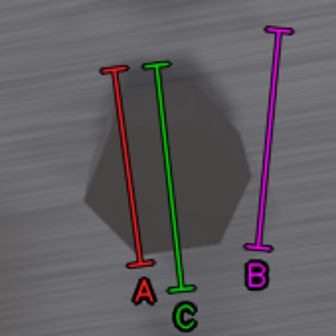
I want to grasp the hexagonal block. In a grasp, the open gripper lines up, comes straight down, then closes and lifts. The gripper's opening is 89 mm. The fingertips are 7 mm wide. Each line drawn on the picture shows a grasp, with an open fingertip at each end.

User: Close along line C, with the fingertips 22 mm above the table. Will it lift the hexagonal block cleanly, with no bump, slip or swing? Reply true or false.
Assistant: true
